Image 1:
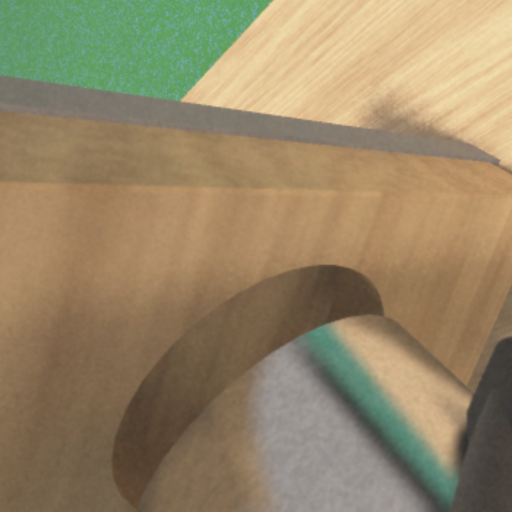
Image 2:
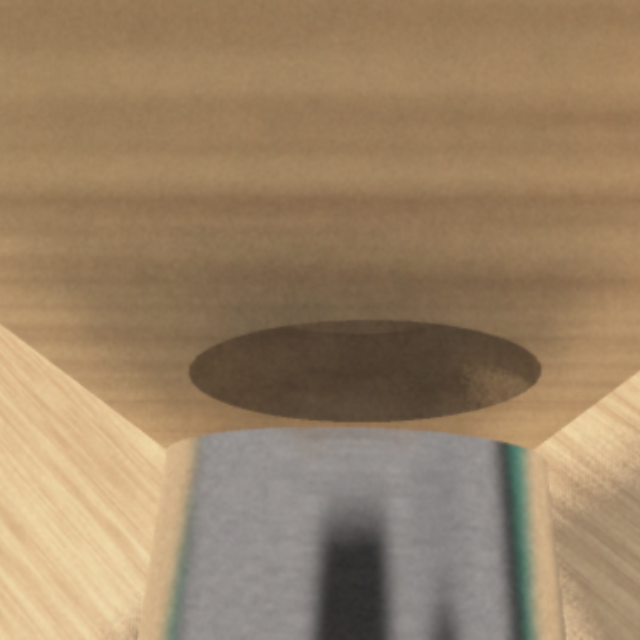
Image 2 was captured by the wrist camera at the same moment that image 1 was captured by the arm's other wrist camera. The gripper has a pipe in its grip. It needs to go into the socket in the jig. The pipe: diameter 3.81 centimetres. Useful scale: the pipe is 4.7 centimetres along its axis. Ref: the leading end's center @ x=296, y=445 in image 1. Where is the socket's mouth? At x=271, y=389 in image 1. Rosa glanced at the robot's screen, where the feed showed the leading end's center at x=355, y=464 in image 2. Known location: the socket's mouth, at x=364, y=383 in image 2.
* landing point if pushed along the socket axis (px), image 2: x=354, y=380
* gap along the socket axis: 8.8 mm
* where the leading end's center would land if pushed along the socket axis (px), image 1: x=261, y=398
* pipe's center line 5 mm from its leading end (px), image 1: x=319, y=476

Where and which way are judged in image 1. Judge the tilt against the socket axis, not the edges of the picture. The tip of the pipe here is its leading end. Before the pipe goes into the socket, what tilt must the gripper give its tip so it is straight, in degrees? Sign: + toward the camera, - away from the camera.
-2°

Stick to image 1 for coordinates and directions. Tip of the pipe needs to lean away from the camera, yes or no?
Yes
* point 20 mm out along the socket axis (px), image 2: x=366, y=587
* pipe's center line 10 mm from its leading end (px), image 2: x=353, y=573
